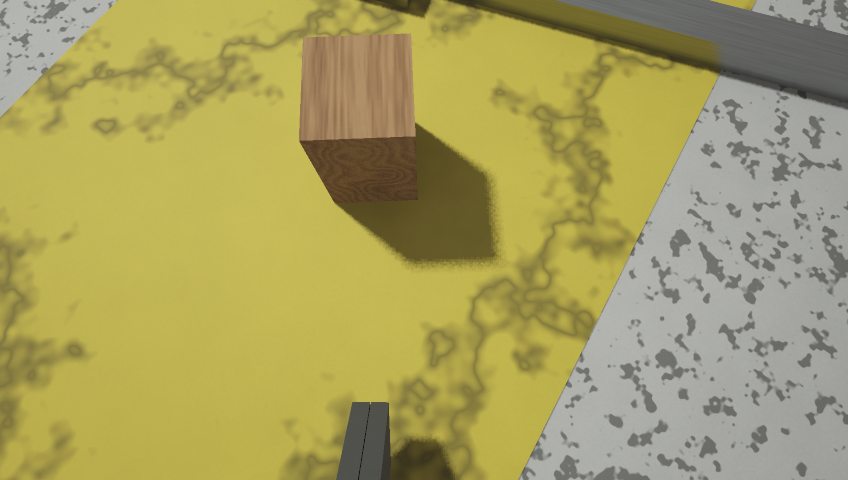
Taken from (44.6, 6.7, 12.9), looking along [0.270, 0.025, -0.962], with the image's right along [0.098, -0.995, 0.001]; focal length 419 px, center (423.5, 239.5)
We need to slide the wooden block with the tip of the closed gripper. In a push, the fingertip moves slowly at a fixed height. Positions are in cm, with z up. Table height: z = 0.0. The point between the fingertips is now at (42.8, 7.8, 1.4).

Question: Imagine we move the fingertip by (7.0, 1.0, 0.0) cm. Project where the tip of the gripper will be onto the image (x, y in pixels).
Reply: (370, 172)

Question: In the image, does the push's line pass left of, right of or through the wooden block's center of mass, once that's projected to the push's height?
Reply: Through it

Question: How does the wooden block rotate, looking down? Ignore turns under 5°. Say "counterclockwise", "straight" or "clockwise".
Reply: straight

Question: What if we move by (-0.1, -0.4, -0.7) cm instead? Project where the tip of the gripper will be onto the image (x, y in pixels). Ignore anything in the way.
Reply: (391, 433)
